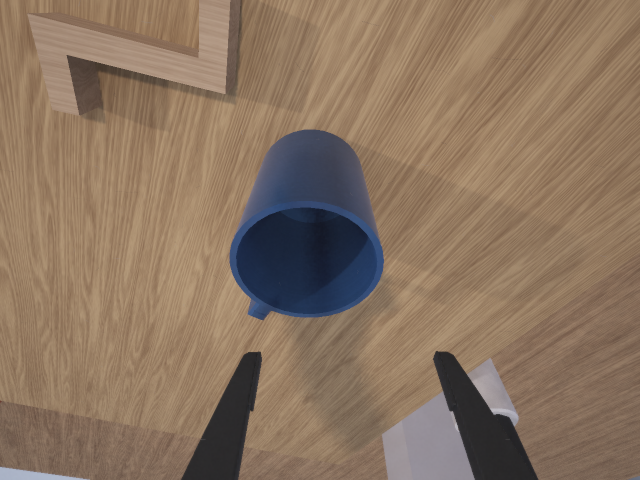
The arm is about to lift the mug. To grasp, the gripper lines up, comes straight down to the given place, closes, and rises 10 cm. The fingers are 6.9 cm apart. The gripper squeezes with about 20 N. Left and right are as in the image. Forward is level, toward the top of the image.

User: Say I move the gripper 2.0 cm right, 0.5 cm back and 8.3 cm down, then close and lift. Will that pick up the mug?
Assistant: Yes.

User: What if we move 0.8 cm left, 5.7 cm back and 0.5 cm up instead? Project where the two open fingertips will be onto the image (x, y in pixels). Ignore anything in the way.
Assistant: [257, 430] and [395, 430]

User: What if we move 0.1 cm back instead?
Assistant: [261, 356] and [433, 356]
